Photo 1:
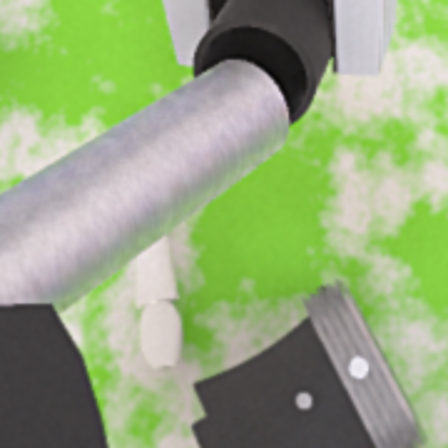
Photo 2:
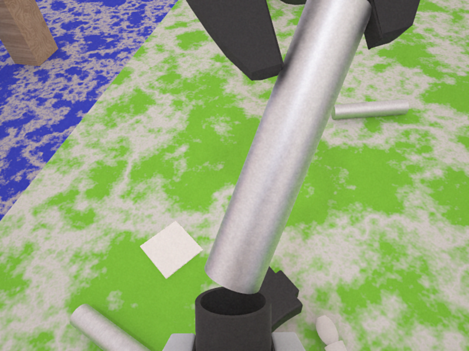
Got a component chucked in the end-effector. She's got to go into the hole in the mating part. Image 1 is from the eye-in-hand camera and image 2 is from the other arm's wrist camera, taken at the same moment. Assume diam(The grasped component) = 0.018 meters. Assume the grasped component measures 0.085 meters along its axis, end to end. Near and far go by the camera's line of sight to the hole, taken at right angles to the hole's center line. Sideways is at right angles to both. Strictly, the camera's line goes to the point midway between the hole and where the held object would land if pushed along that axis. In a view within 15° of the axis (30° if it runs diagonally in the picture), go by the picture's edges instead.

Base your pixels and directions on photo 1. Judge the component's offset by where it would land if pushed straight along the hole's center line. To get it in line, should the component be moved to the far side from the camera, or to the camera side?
To the camera side, 2 mm.
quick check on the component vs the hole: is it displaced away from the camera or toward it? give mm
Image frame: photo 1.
away from the camera, 2 mm
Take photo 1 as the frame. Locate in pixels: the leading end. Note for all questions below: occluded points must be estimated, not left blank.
(246, 108)
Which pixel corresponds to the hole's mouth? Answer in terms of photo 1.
(253, 76)
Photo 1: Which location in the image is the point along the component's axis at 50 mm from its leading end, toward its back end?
(18, 260)
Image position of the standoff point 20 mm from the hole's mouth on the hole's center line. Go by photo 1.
(218, 137)
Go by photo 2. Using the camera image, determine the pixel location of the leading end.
(232, 277)
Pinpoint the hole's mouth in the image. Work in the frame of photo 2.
(233, 300)
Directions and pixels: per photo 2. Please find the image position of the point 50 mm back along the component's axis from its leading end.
(293, 121)
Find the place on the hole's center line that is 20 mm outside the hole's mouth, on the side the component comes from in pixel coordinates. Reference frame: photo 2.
(232, 233)
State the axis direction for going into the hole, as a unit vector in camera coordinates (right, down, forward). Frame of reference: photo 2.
[0.01, 1.00, 0.06]
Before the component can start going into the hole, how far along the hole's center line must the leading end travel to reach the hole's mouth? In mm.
6 mm
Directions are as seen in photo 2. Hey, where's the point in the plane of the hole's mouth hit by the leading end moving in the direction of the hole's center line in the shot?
(232, 296)
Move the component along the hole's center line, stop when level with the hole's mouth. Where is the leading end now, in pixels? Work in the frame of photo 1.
(256, 91)
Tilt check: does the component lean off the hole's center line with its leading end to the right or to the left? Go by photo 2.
left
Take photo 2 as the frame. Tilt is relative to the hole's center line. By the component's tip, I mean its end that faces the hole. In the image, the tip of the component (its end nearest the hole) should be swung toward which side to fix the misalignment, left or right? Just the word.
right
